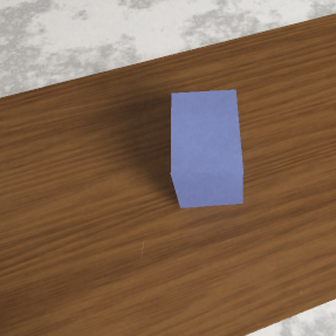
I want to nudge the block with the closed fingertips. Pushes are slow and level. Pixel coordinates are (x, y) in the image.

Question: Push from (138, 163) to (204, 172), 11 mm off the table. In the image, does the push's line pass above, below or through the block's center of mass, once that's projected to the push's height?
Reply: Below it

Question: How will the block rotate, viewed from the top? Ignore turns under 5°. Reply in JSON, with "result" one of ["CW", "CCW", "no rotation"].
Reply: {"result": "CCW"}
